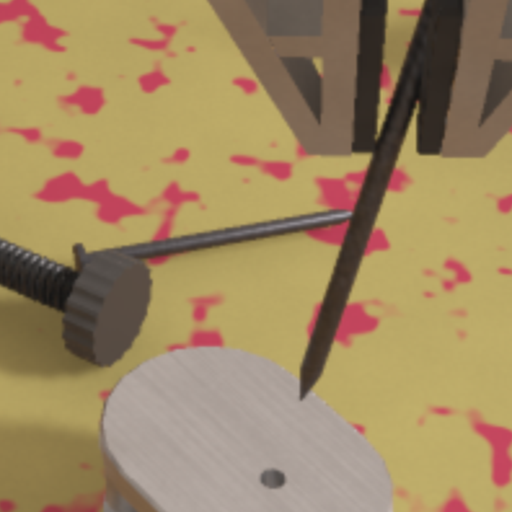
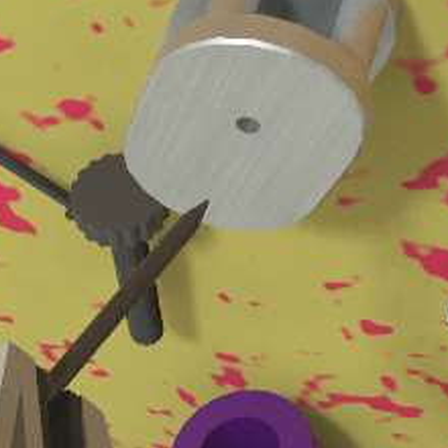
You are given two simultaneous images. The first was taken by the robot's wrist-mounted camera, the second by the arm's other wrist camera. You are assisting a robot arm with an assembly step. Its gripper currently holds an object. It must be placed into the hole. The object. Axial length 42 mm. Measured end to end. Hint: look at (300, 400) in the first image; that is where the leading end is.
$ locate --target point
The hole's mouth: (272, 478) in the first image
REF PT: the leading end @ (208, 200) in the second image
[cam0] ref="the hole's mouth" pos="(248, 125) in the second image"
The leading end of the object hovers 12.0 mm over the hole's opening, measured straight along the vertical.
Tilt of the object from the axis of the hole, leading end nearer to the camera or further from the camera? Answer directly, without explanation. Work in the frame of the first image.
nearer
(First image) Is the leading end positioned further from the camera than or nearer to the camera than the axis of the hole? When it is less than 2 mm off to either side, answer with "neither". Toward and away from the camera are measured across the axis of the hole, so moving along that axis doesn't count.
neither
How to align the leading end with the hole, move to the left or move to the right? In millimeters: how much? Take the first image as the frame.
2.0 mm left
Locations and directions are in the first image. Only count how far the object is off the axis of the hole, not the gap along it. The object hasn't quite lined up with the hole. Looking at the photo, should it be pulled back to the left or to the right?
It should be pulled back to the left.
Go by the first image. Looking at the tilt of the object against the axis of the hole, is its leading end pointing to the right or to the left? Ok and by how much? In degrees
11 degrees left
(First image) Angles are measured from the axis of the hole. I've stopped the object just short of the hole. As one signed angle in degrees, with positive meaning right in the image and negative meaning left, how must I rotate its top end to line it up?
-11°
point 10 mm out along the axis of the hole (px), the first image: (279, 413)
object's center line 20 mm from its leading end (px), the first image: (362, 221)
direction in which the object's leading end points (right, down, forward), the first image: [-0.28, 0.74, 0.61]
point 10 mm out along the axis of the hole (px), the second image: (223, 196)
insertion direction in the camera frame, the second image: [0.36, -0.84, 0.40]
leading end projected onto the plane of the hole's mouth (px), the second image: (238, 114)
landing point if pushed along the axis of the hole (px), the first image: (291, 478)
